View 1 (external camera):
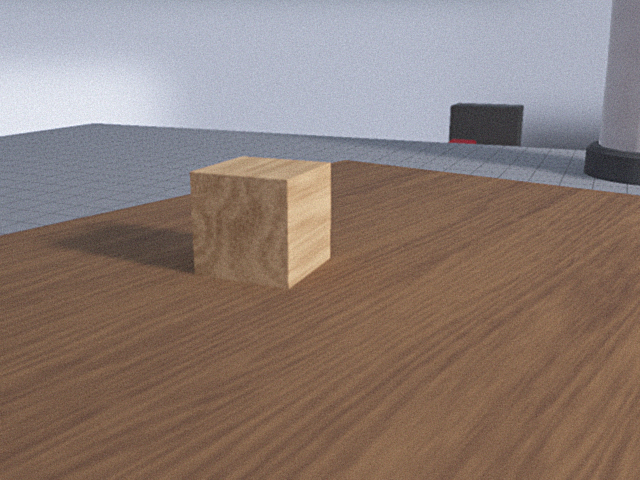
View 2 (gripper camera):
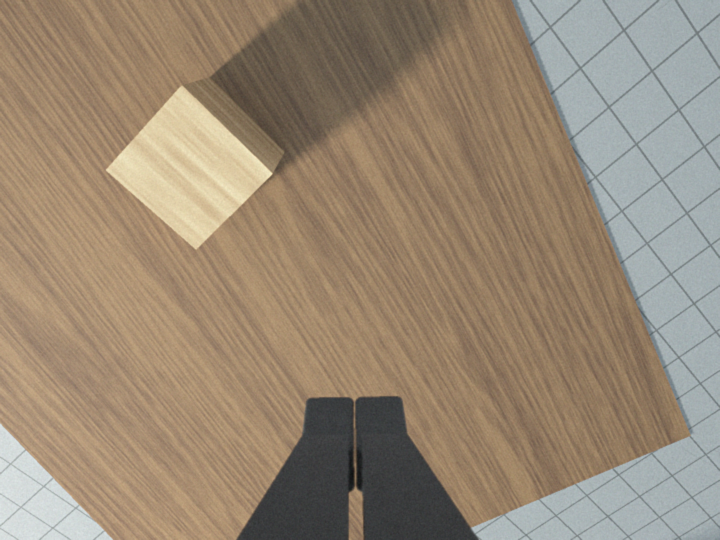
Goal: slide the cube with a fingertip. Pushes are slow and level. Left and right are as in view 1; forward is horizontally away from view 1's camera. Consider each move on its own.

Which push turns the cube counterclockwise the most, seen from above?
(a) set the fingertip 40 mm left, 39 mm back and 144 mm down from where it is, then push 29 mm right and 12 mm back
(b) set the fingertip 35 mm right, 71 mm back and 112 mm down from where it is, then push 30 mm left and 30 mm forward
(b)

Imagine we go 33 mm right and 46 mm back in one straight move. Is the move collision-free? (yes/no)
yes

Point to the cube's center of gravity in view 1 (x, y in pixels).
[264, 217]
